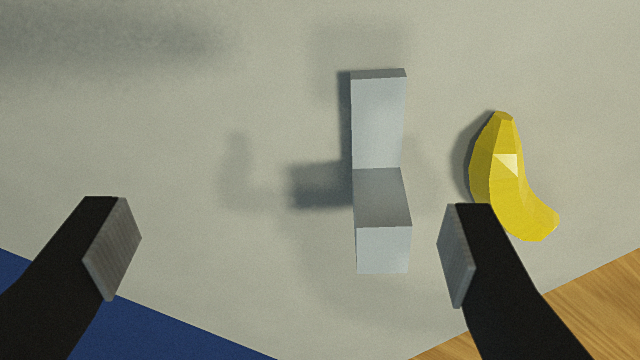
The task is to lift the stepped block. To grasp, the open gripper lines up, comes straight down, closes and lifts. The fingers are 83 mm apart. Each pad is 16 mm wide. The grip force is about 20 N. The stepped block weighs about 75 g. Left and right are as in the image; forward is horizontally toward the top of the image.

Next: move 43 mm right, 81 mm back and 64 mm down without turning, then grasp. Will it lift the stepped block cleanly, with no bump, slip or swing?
No.

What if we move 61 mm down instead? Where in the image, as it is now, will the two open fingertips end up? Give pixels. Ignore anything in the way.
(193, 106) and (408, 109)
